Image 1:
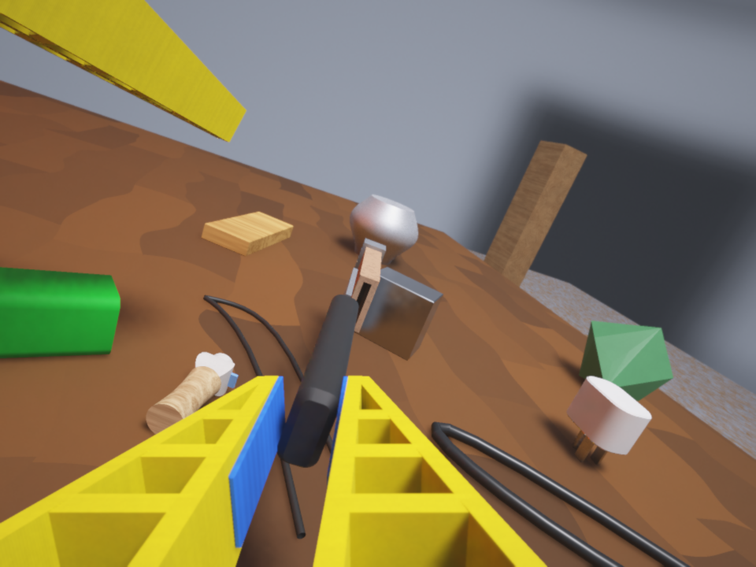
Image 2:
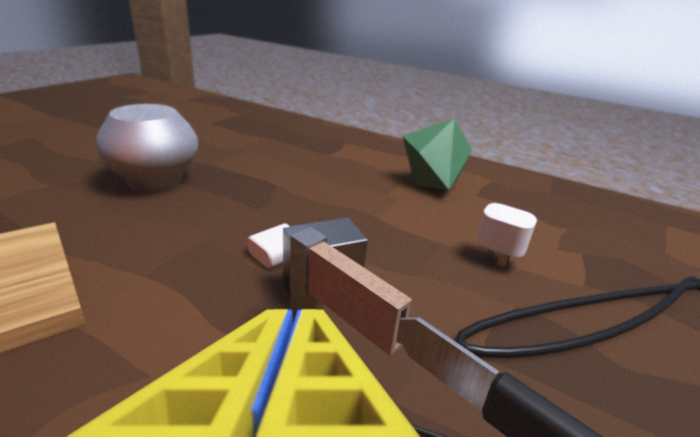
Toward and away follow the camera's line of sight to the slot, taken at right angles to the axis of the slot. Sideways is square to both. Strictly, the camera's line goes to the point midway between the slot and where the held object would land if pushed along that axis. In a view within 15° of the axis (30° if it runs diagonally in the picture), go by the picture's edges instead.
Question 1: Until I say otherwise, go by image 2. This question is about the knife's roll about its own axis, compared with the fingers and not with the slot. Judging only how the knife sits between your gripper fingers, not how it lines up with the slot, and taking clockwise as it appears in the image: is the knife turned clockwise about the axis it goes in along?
Yes
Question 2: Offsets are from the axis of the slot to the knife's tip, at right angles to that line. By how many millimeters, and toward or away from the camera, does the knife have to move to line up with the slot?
12.4 mm away from the camera.
